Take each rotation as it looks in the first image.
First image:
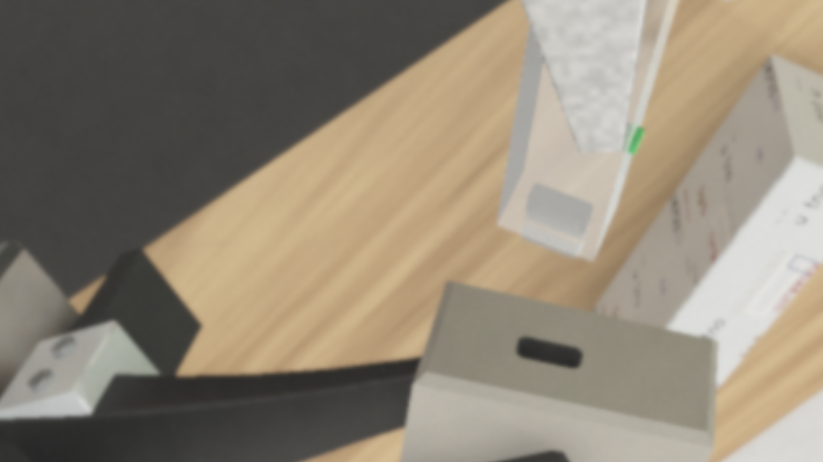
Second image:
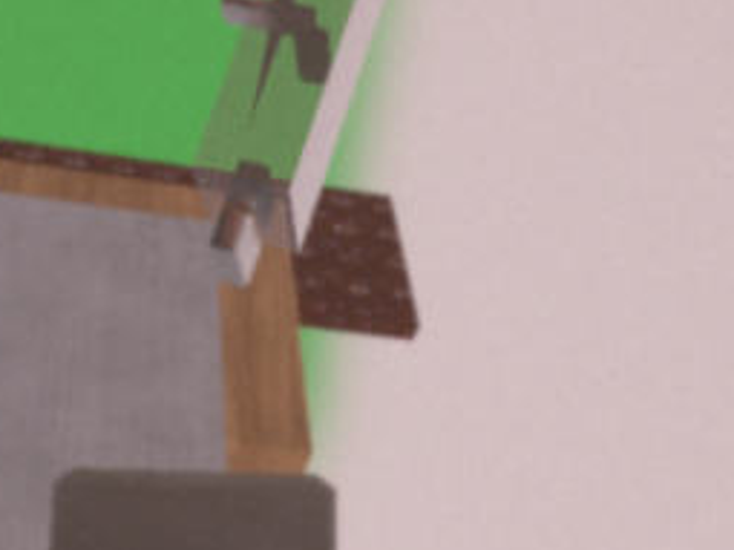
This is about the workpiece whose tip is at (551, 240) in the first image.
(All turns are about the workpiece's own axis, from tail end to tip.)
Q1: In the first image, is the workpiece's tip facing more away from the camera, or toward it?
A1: away

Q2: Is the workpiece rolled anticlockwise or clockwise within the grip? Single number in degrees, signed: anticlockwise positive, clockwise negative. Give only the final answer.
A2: -14

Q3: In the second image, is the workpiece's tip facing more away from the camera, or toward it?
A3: toward

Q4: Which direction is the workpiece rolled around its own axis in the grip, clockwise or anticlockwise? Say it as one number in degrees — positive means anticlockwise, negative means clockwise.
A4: -14
